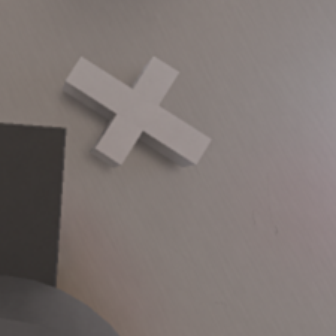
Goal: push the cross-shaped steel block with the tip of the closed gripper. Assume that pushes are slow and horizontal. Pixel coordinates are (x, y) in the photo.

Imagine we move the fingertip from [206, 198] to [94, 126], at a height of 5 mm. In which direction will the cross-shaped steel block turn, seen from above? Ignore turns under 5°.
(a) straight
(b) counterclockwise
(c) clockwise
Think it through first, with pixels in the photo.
In the photo, it goes mostly left.
The center of mass is at [133, 113].
The push's line passes below the center of mass.
Pushing left, below the center of mass, turns it clockwise.
Answer: c
